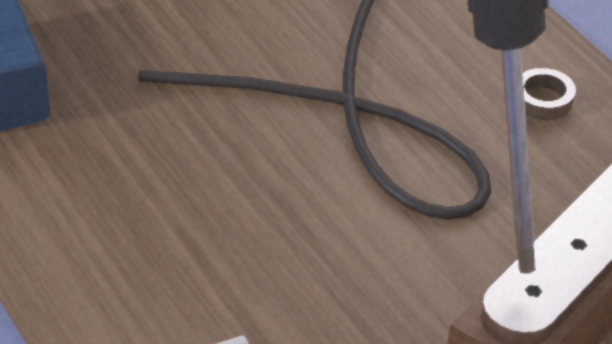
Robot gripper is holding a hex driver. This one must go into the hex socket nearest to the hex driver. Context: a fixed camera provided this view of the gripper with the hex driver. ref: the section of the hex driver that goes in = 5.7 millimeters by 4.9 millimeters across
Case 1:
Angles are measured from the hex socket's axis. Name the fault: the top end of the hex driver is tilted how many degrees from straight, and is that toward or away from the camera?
12 degrees away from the camera
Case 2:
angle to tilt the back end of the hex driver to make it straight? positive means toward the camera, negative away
+12°
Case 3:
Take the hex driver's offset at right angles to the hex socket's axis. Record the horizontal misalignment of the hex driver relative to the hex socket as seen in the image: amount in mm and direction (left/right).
3.4 mm left
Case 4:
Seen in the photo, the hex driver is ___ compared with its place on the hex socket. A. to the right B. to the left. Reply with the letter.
B
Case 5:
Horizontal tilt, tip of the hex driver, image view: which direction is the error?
Right
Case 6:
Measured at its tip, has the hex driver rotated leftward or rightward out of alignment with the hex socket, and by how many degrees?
Rightward, 14°
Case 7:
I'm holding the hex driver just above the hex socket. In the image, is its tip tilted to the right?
Yes
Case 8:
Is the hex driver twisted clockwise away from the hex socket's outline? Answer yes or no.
Yes
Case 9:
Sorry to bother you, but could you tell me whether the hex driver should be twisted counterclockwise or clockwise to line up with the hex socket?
Counterclockwise
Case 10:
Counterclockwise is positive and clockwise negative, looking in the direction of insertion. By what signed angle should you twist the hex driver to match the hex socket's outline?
+14°
